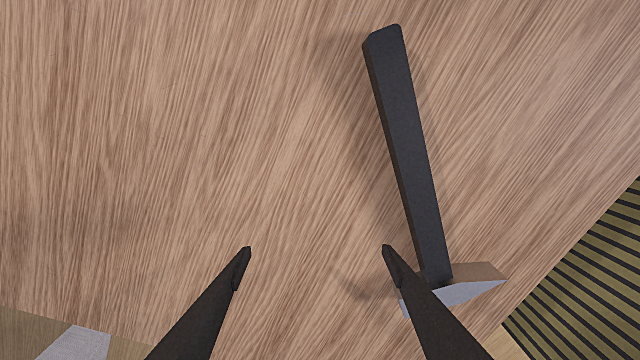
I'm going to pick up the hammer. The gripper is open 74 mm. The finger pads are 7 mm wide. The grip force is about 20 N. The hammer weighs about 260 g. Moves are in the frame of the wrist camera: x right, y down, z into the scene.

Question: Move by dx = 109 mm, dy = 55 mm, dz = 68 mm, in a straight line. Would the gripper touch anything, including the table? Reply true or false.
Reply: true
